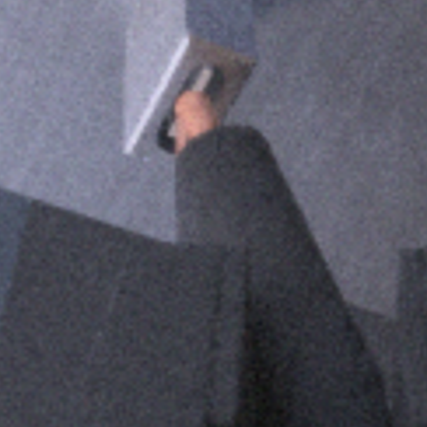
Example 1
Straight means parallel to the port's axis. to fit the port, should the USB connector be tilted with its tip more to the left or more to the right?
right
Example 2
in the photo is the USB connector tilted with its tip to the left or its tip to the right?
left
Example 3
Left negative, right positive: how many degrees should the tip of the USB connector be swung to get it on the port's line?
15°
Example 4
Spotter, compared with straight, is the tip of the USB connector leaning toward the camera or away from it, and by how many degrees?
Toward the camera, 8°
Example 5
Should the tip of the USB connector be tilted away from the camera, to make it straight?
Yes
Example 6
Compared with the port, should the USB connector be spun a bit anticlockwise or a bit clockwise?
clockwise
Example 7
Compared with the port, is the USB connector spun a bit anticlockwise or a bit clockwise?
anticlockwise
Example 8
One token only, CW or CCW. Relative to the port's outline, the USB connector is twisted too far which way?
CCW
